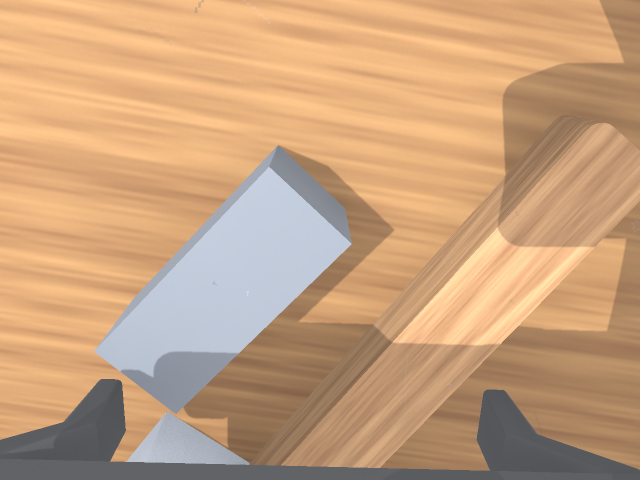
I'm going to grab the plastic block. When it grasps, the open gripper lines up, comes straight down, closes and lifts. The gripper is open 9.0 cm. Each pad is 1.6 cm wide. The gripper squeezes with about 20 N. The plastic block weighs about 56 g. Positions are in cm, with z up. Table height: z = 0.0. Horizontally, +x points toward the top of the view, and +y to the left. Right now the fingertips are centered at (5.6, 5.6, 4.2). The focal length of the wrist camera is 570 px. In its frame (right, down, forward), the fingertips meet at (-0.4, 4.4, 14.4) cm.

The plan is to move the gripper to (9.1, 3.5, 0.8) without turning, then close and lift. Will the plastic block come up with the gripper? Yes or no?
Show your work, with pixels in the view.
Open fingertips: (219, 231) and (528, 241)
Their height above the table: 0.8 cm
Way in: a finger hits the plastic block at (179, 287).
Answer: No
